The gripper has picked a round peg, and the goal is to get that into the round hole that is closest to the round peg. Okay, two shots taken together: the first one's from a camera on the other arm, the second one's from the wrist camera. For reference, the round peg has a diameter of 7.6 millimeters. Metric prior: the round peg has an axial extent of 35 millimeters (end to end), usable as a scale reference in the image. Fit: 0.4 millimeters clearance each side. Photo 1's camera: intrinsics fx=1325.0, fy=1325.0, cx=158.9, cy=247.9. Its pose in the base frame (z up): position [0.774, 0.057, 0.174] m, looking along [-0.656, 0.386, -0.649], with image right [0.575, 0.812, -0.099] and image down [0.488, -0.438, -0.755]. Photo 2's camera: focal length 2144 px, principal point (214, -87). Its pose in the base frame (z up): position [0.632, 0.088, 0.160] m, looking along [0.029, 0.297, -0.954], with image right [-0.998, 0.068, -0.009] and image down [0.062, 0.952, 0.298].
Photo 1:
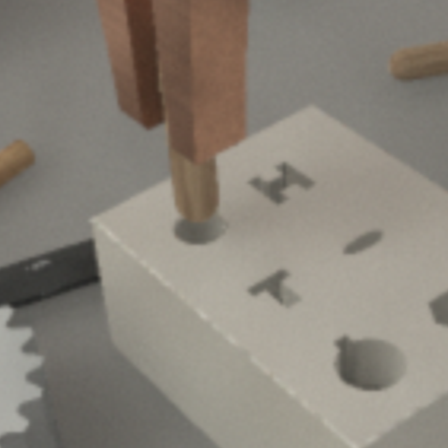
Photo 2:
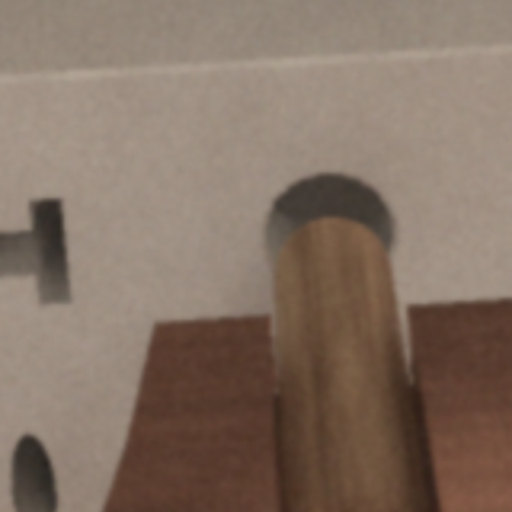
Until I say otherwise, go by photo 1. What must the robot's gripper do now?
It's lined up and straight, so slide it straight in.
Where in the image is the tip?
(198, 216)
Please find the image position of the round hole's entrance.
(199, 227)
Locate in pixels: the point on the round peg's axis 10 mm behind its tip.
(193, 169)
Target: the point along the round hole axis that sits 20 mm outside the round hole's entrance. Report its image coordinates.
(189, 131)
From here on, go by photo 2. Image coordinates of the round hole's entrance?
(329, 236)
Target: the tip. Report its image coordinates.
(330, 251)
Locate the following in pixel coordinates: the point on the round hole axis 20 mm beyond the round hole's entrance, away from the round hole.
(344, 390)
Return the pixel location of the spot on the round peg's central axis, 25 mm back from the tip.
(350, 459)
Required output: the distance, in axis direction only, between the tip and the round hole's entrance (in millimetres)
2.2 mm
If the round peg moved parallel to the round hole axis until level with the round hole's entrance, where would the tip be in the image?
(329, 236)
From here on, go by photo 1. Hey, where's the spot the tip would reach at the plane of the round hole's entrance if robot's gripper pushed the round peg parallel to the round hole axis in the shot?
(199, 227)
